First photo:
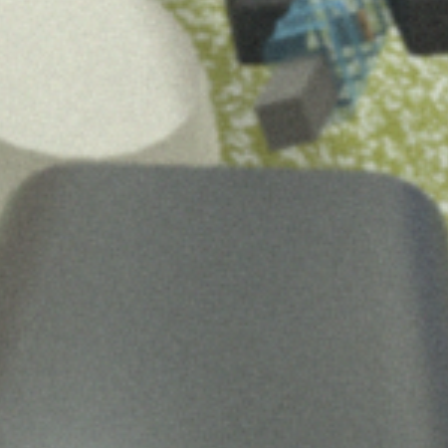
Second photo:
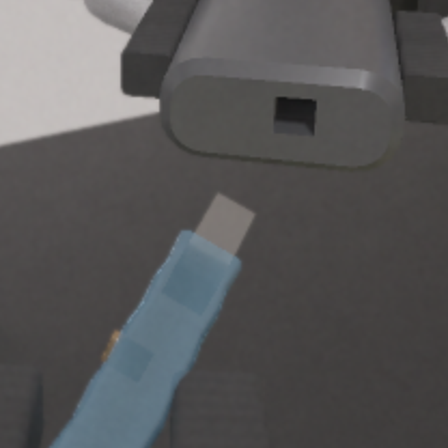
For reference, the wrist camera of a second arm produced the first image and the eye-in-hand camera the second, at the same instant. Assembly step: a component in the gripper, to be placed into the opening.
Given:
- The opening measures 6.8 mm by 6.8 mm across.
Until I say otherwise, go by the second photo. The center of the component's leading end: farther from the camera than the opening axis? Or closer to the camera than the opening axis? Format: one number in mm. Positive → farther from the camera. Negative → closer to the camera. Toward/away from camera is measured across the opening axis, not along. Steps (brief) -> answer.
The second photo: tip at [229, 216], opening at [294, 116]
The first photo: tip at [284, 124], opening at [196, 232]
Let g be the gap along the axis, d the offset away from the second photo's camera, and s the offset to the right in the second photo
s ≈ -7.3 mm
In the second photo it looks 15.2 mm out along the axis: 0.44 g + 0.9 d + 0.05 s = 15.2
In the first photo it looks 13.1 mm out along the axis: 0.57 g - 0.8 d - 0.18 s = 13.1
Solving: g = 26.7 mm, d = 4.3 mm
Answer: 4.3
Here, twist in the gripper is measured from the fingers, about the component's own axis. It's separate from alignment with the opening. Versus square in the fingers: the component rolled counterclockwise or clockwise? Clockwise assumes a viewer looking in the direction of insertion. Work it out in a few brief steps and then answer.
Across its tip, its midline runs from [211, 206] to [247, 227]
Square in the fingers, that would run from [209, 211] to [249, 221]
So it's rolled about 19° clockwise
Answer: clockwise
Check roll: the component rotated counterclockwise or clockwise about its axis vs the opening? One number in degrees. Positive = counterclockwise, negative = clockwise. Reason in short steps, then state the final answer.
Across its tip, its midline runs from [211, 206] to [247, 227]
Matched to the opening, that would run from [209, 211] to [249, 221]
So it's rolled about 21° clockwise
Answer: -21
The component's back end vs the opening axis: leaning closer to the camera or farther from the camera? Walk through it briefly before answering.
Tip at [229, 216]
30 mm back along its center line: [147, 366]
If it were straight, that would be at [199, 360]
The difference has a component of 21.8 px farther from the camera
At about 6.82 px/mm, that's 21.8 / 6.82 = 3.2 mm
Its back end leans asin(3.2 / 30) = 6° that way, so its tip points closer to the camera
Answer: farther
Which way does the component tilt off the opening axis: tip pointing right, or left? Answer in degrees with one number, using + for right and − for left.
11
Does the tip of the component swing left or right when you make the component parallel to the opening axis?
left
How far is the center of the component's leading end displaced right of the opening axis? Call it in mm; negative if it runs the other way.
-7.3
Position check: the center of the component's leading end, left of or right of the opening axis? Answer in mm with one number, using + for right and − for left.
-7.3
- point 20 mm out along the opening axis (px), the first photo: [212, 124]
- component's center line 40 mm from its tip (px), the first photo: [346, 12]
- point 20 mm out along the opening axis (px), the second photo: [288, 176]
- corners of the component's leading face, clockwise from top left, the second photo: [218, 191], [255, 213], [240, 240], [203, 219]
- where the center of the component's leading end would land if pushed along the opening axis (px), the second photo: [247, 131]
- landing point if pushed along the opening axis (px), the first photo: [278, 267]
